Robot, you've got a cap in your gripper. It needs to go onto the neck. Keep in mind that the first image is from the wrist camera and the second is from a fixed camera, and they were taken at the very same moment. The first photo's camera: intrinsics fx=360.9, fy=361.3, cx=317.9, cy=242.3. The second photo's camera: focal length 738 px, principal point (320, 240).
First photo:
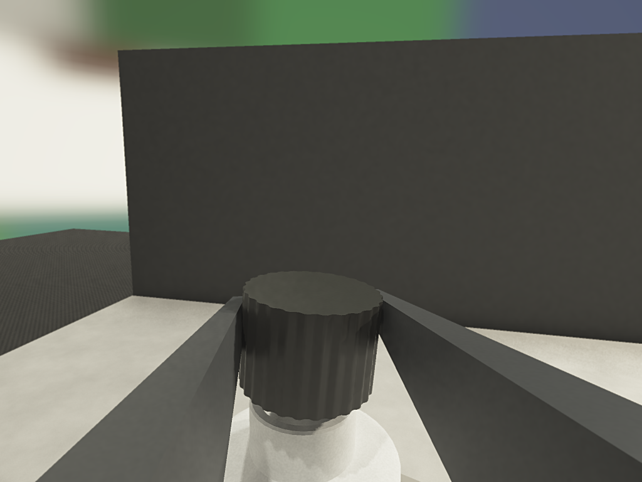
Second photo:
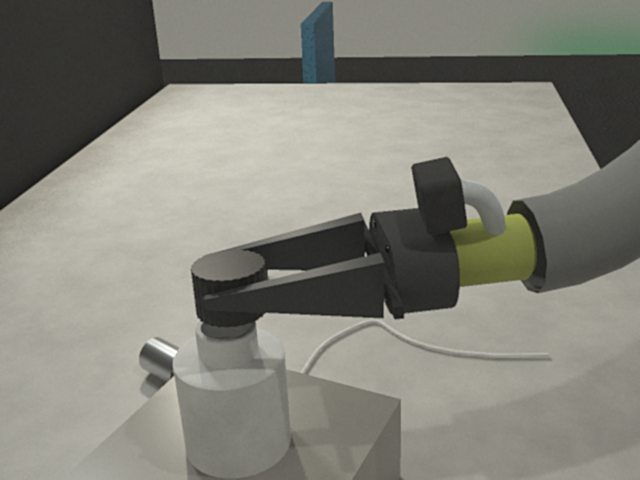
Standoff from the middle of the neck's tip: 10.4 mm
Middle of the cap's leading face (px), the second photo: (232, 309)
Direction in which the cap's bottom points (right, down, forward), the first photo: [-0.08, 0.98, 0.17]
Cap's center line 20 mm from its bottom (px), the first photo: (310, 320)
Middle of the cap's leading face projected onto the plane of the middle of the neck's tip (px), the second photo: (234, 324)
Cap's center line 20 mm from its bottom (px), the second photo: (229, 280)
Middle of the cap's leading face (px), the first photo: (306, 376)
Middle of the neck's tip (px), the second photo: (225, 325)
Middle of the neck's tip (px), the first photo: (303, 396)
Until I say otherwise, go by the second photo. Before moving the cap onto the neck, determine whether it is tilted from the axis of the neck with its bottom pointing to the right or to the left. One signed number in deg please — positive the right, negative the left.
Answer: 0
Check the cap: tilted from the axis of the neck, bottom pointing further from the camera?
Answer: No
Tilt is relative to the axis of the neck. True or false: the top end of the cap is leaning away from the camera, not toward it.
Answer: True
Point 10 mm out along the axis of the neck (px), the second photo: (224, 311)
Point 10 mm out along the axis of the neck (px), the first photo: (304, 369)
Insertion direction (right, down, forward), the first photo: [-0.03, 0.98, 0.18]
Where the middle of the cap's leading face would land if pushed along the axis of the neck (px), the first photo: (305, 405)
